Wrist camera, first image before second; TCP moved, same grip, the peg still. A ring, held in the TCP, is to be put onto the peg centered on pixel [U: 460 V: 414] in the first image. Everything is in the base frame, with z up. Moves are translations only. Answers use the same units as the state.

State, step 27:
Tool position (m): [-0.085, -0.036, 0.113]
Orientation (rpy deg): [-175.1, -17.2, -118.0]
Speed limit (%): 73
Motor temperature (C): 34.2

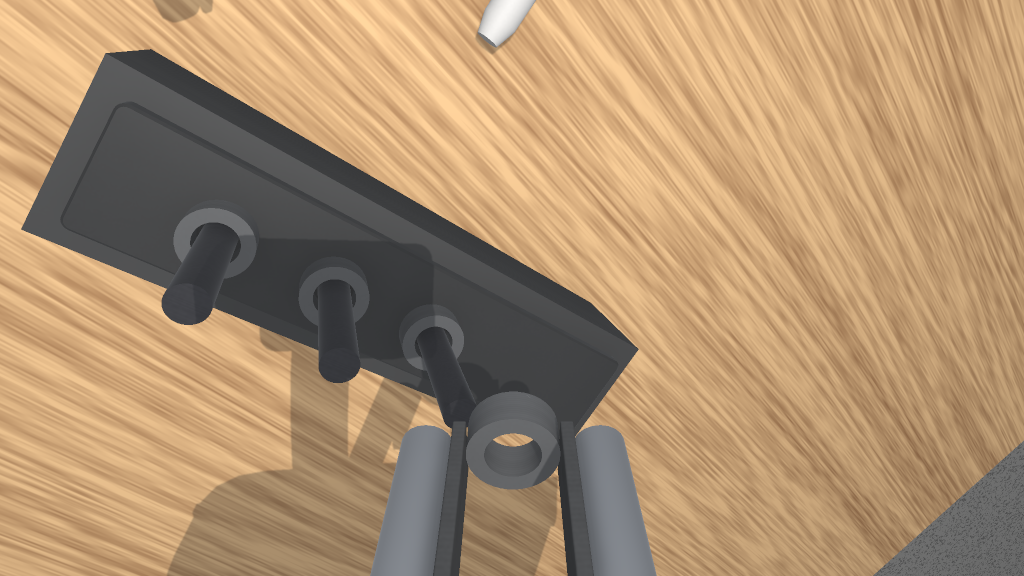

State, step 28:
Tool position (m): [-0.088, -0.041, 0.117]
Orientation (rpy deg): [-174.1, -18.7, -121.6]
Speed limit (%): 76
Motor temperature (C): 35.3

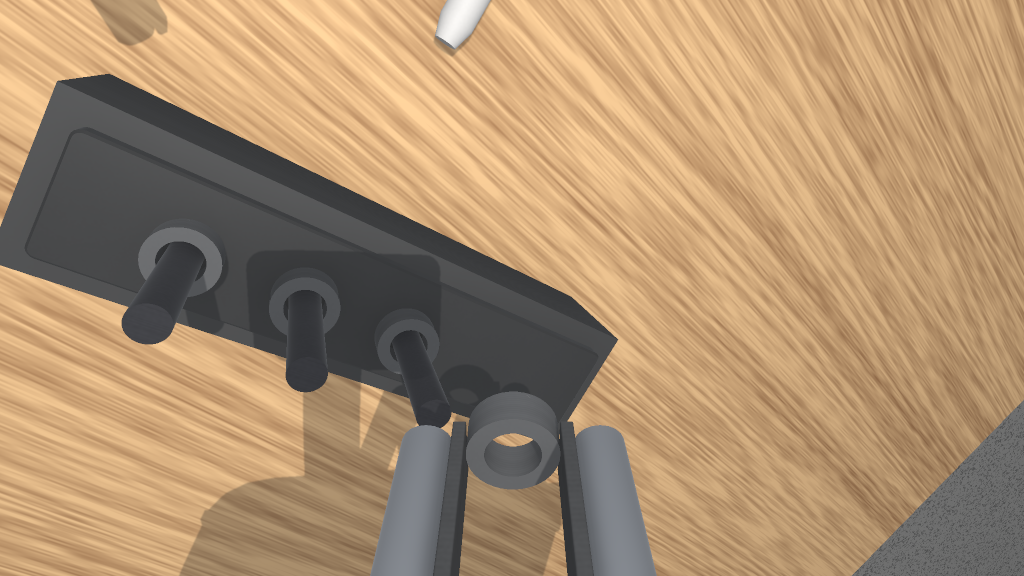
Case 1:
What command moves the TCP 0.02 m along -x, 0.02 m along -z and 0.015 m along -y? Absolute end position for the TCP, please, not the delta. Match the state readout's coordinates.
[-0.108, -0.056, 0.097]
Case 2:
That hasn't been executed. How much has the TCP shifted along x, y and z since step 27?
[-0.003, -0.005, 0.004]
